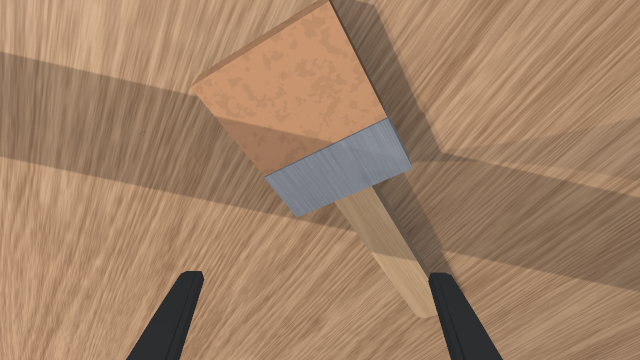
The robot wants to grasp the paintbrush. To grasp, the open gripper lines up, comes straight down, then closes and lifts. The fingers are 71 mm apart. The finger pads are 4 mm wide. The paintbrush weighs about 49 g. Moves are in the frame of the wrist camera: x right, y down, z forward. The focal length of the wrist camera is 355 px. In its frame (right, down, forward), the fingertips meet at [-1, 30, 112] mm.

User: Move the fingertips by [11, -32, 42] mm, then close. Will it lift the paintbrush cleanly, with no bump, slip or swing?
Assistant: Yes.

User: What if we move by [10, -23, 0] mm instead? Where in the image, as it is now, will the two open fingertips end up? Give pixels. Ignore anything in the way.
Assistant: [234, 202] and [460, 204]

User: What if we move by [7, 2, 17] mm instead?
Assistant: [239, 266] and [434, 267]

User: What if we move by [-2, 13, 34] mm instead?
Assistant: [226, 284] and [399, 285]

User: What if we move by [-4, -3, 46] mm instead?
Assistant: [227, 239] and [387, 240]
